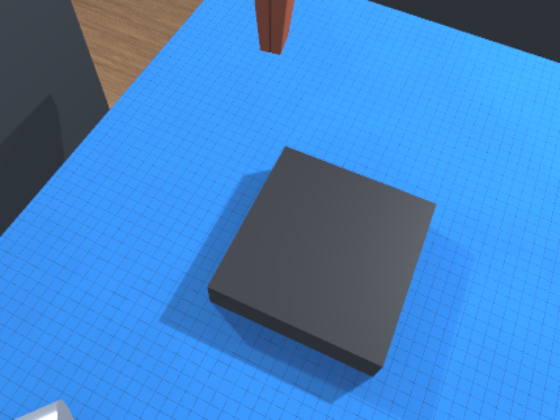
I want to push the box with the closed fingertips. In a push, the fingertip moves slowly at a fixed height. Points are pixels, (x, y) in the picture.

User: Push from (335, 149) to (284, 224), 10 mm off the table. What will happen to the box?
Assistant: It slides, and turns counterclockwise by about 30° (seen from above).
